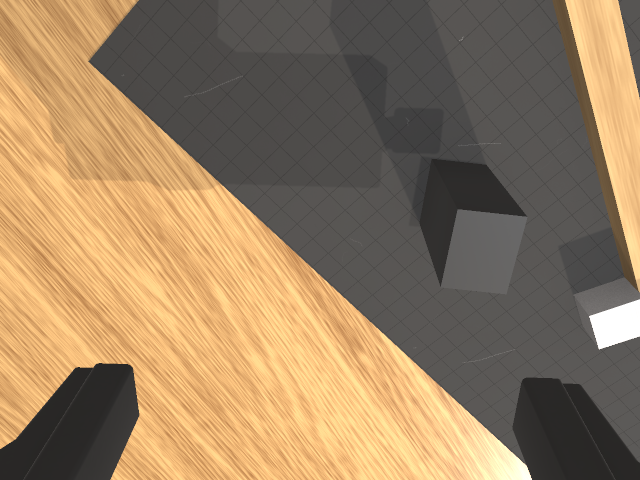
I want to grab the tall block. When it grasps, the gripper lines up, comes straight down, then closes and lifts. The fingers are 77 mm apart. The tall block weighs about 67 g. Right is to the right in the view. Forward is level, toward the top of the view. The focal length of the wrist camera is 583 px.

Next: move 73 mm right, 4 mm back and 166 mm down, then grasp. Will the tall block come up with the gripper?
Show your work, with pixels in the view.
Open fingertips: (407, 167) and (574, 172)
Their height above the table: 31 mm
Way in: clear.
The fingers overlap it by 41 mm from their tips.
They meet a corner or a slope.
That's too steep for friction to hold.
Answer: No.

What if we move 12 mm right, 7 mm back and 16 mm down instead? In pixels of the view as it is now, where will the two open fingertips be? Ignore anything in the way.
(214, 370) and (546, 381)

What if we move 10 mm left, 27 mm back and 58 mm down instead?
(175, 339) and (420, 347)

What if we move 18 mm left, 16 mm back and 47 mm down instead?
(131, 330) and (398, 339)

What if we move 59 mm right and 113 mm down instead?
(385, 200) and (590, 205)

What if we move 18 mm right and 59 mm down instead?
(259, 262) and (520, 270)
